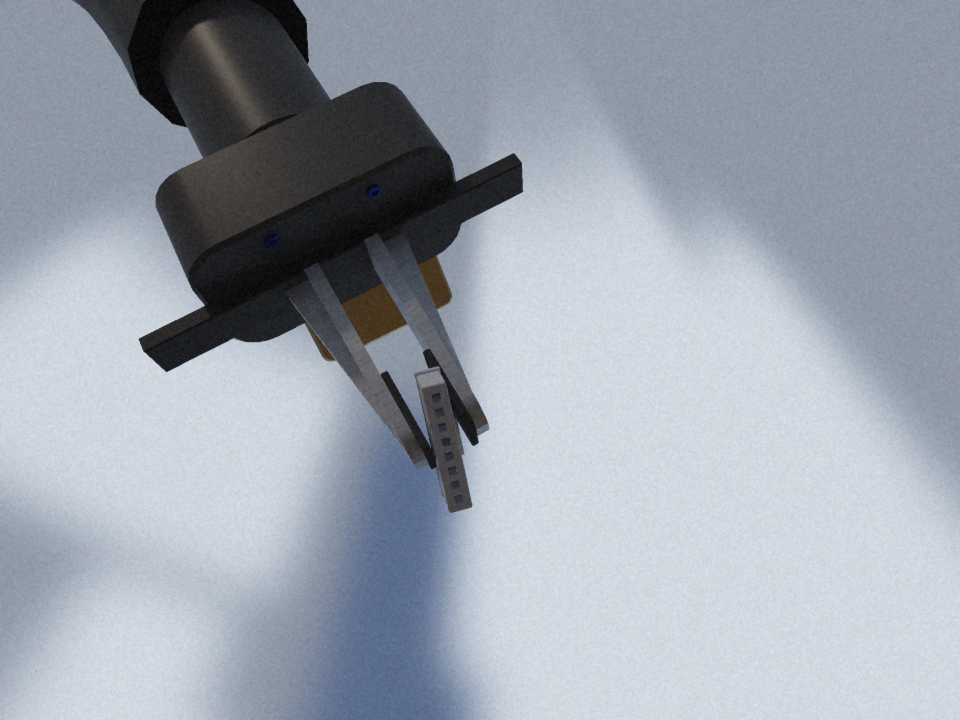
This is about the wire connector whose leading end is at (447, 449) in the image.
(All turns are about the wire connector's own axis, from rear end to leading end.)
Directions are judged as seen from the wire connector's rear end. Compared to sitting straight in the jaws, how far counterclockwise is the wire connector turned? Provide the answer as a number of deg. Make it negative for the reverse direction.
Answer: 14

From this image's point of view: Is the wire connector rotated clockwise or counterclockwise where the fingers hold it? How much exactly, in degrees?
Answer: clockwise, 14°

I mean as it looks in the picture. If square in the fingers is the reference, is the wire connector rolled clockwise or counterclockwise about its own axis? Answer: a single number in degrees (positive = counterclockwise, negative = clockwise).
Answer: -14
